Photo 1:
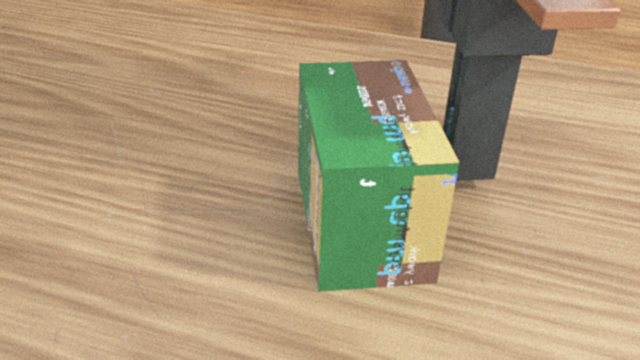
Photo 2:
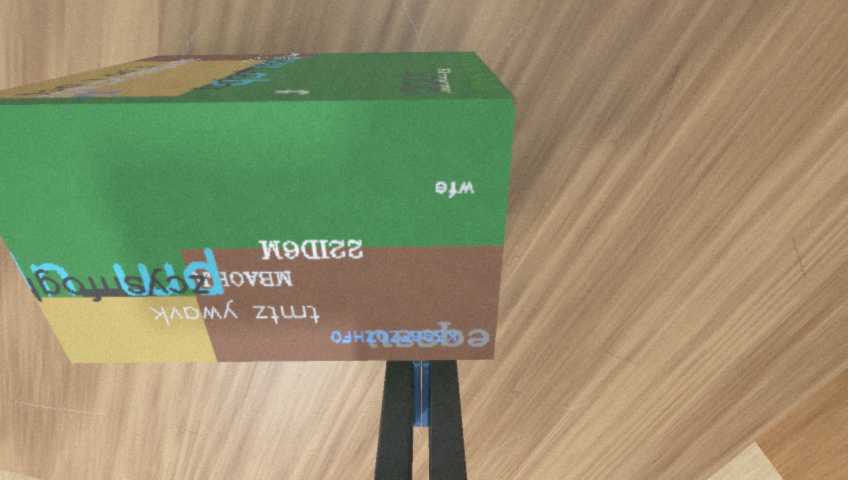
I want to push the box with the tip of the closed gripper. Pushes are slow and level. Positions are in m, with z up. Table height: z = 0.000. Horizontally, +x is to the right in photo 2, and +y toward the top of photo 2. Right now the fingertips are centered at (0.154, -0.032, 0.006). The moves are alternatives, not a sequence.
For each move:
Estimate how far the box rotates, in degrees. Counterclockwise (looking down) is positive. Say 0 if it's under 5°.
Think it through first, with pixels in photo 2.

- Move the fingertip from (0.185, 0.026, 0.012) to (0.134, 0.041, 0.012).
Center of mass: (301, 185)
Path: (558, 132) to (329, 65)
Looking along the push, its line passes 0.022 m right of the center of mass.
Pushing on the right turns it counterclockwise.
Answer: 19

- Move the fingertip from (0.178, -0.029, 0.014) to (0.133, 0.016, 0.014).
Center of mass: (301, 185)
Path: (506, 323) to (334, 179)
The line of the push goes through the center of mass.
The fingertip meets that side 45° from head-on, so it slides along it, and the force ends up right of the center of mass.
That turns it counterclockwise.
Answer: 15

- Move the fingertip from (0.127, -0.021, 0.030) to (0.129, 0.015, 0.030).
Center of mass: (301, 185)
Path: (313, 343) to (300, 210)
The line of the push goes through the center of mass.
That leaves almost no lever to turn it.
Answer: 0

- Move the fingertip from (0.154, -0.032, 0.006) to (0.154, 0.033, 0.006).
Center of mass: (301, 185)
Path: (422, 314) to (423, 99)
Looking along the push, its line passes 0.025 m right of the center of mass.
Pushing on the right turns it counterclockwise.
Answer: 48

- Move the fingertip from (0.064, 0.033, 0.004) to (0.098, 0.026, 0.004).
Center of mass: (301, 185)
Path: (51, 97) to (198, 126)
The line of the push goes through the center of mass.
That leaves almost no lever to turn it.
Answer: 0
